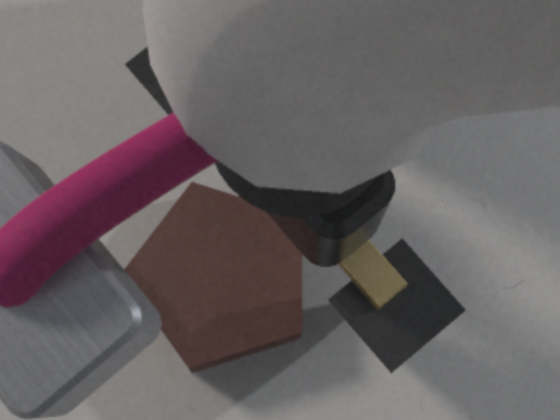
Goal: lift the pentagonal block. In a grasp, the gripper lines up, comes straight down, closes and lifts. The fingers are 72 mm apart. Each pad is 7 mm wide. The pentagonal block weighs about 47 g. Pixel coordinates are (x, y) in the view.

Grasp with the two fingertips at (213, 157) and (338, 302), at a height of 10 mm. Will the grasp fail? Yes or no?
Yes
